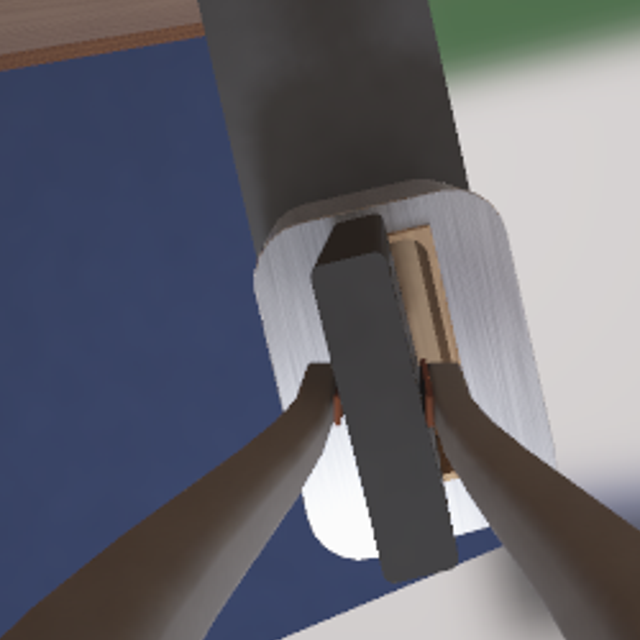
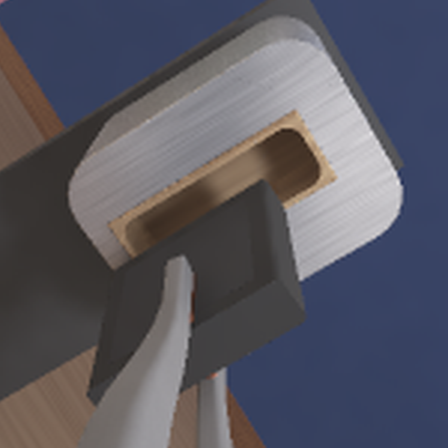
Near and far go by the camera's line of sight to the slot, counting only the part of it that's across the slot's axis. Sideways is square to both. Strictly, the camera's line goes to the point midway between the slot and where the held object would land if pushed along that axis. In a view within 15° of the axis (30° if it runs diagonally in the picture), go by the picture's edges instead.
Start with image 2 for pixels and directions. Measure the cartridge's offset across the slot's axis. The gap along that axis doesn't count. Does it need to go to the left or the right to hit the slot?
right
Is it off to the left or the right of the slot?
left
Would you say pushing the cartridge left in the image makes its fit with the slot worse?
Yes
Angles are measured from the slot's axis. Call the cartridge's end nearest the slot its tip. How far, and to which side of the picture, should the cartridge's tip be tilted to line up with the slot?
3° to the right
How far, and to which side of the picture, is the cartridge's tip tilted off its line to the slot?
3° to the left
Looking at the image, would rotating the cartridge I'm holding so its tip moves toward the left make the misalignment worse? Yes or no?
Yes
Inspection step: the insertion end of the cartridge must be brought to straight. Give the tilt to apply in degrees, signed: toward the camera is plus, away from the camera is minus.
-4°
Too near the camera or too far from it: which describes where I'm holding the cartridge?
Too far from it.
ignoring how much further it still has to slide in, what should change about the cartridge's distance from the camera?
make it closer
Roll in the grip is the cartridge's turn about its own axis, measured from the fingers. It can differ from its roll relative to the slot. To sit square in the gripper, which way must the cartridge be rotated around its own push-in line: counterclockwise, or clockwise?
It must be rotated clockwise, by 14 degrees.
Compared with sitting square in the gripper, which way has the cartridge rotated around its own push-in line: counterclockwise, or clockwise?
It has rotated counterclockwise, by 14 degrees.
